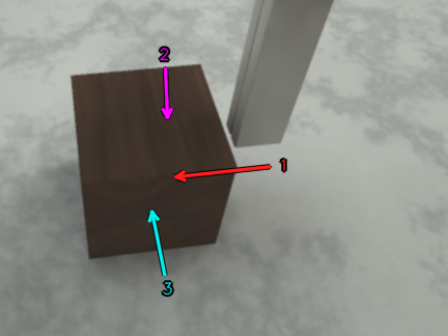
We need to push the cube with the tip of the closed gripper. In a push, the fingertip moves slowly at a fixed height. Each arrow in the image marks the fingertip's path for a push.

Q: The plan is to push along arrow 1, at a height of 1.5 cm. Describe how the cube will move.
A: It slides along with almost no turn.
